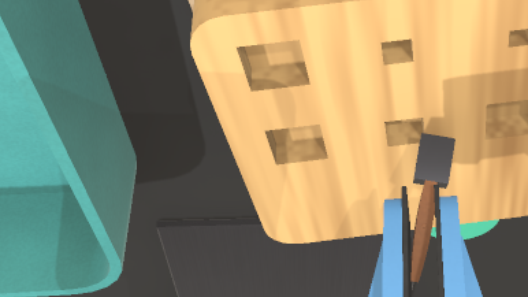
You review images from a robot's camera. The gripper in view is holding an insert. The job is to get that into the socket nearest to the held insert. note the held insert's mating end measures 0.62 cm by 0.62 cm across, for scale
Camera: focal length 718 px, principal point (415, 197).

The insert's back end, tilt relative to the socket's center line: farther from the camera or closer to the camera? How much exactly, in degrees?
27 degrees farther

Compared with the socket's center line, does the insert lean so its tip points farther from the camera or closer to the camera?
closer

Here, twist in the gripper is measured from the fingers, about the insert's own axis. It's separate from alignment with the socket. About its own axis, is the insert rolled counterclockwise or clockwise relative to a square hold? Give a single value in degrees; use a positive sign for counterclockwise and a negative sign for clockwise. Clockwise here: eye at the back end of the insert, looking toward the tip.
-4

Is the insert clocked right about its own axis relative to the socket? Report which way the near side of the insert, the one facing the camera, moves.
yes

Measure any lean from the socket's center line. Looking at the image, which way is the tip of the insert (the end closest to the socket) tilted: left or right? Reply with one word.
right

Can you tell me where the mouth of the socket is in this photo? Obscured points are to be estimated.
(405, 132)

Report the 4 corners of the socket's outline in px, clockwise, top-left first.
(384, 122), (423, 117), (424, 142), (387, 146)

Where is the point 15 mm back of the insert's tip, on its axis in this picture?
(424, 219)

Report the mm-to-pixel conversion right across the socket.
5.4

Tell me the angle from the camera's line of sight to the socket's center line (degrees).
50

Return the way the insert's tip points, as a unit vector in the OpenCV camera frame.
[0.16, -0.98, 0.13]

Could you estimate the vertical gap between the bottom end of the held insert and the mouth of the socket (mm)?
3

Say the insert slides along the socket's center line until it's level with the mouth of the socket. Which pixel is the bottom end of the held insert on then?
(435, 128)
